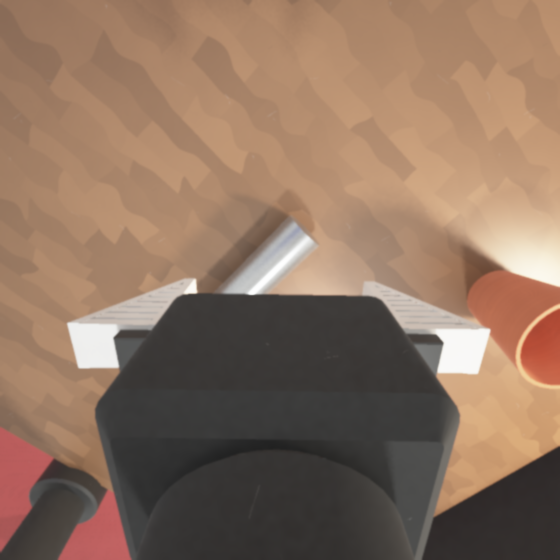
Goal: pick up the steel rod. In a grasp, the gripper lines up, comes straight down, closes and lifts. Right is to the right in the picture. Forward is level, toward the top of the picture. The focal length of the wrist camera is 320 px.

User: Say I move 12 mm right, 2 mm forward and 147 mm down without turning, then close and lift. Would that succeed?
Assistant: No.

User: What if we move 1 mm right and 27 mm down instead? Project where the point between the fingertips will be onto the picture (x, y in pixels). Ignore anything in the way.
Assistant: (281, 273)

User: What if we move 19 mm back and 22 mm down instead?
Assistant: (279, 309)
